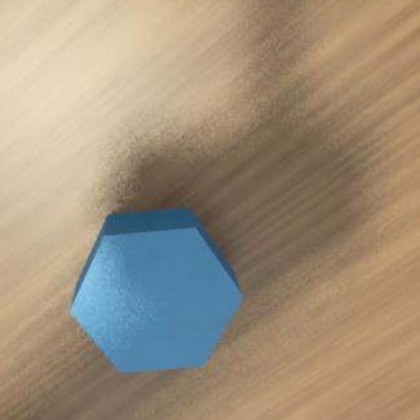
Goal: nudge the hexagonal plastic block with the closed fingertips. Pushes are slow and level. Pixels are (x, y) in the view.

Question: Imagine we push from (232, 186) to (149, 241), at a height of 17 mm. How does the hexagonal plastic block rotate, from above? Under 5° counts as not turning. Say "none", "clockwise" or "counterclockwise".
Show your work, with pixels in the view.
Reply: In the view, it goes mostly left.
The center of mass is at (155, 289).
The push's line passes above the center of mass.
Pushing left, above the center of mass, turns it counterclockwise.
Answer: counterclockwise
